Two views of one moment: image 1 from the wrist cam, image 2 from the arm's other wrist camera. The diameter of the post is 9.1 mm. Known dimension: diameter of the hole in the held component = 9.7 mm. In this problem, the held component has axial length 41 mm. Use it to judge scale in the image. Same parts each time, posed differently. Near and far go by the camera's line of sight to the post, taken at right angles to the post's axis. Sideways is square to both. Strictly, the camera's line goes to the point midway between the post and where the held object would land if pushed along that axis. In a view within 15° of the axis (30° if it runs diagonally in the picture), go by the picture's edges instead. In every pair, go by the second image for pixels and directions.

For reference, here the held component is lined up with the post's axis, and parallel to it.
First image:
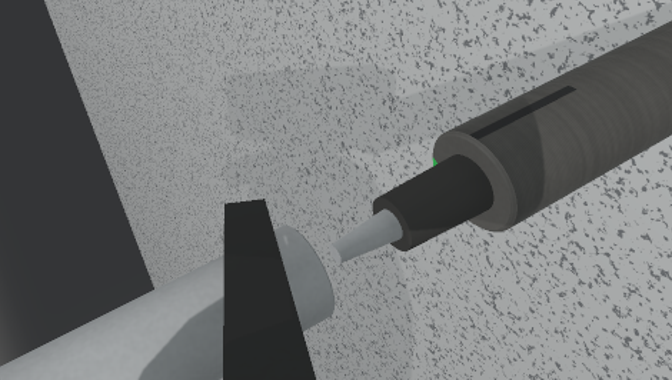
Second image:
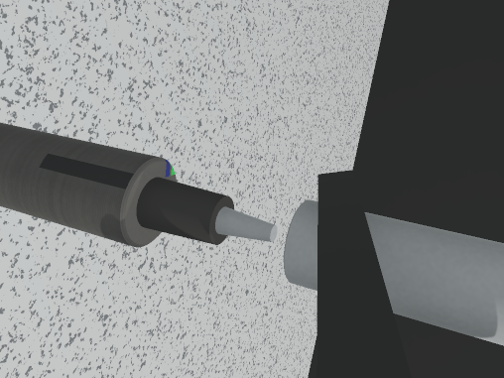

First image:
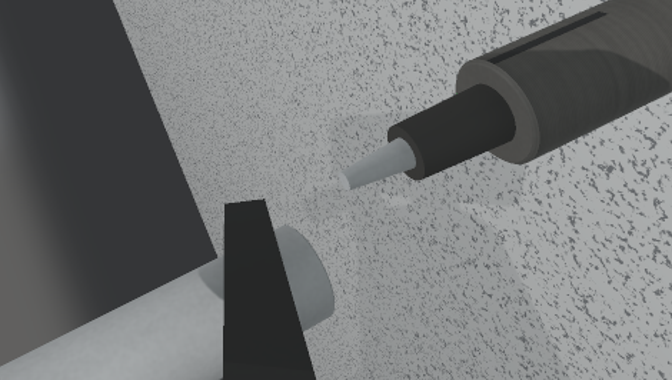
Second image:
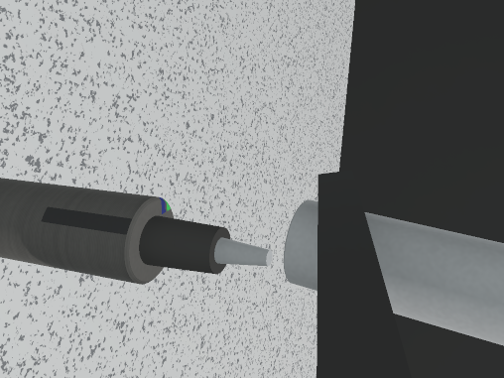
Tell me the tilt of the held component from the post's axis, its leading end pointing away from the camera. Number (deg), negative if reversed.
0
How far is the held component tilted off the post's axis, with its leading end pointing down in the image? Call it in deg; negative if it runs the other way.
-6
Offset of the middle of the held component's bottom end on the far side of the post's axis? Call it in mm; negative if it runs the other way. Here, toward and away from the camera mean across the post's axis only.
-9
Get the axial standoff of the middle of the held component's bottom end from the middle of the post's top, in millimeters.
9 mm

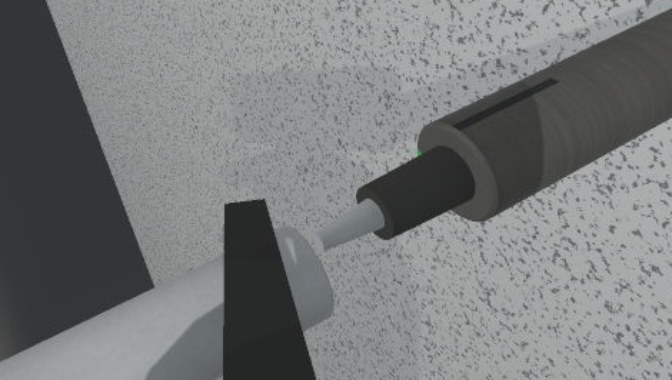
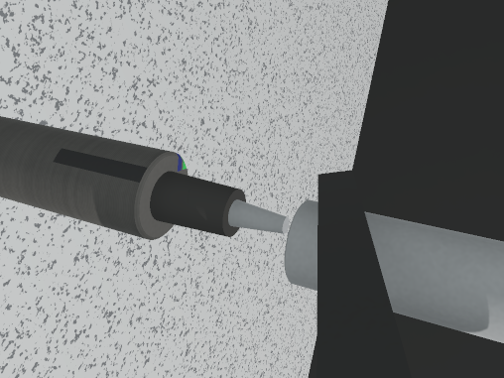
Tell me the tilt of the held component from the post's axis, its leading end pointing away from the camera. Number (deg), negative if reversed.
0
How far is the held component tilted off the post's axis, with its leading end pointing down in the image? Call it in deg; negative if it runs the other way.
0
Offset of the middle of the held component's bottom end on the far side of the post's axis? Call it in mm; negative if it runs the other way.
-2
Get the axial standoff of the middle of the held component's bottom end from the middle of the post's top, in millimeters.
4 mm
